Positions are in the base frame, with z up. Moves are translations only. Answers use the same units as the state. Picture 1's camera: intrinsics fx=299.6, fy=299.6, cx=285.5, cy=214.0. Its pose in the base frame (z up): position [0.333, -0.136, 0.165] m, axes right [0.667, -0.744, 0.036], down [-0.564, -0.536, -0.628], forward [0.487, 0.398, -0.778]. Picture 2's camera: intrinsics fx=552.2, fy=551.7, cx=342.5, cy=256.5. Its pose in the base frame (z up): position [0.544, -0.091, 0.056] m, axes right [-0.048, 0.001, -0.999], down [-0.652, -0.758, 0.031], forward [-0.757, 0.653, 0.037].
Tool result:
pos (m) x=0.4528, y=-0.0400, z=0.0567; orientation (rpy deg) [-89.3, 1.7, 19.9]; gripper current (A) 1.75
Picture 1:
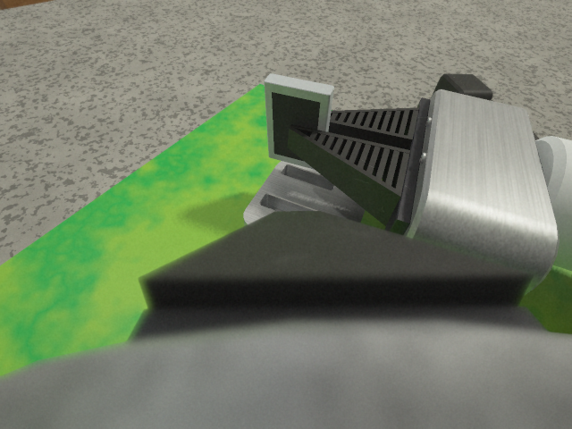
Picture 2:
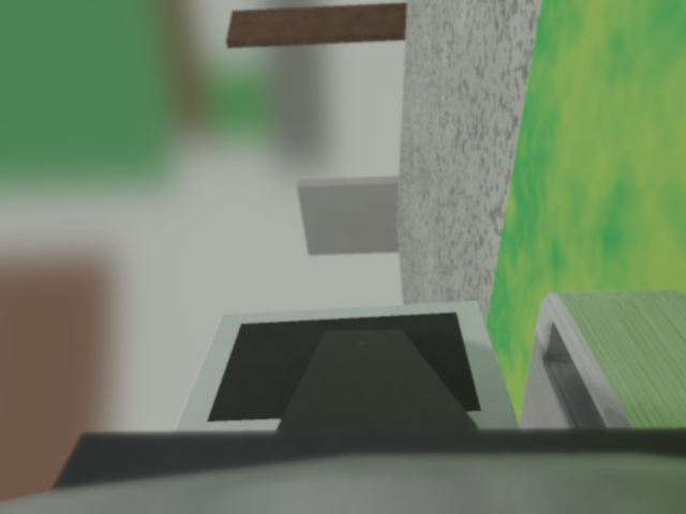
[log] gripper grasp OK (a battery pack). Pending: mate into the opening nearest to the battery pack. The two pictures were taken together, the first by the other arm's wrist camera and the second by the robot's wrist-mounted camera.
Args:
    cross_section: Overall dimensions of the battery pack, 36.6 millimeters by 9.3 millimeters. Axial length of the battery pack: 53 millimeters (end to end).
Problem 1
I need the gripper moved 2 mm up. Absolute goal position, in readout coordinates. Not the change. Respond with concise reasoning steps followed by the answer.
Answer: Now at x=0.4528, y=-0.0400, z=0.0567
Move by x=0.0000, y=0.0000, z=0.0020
x: 0.4528 + 0.0000 = 0.4528
y: -0.0400 + 0.0000 = -0.0400
z: 0.0567 + 0.0020 = 0.0587
So: x=0.4528, y=-0.0400, z=0.0587
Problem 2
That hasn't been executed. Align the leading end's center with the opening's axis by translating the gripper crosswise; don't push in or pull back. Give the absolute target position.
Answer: x=0.4562, y=-0.0493, z=0.0567
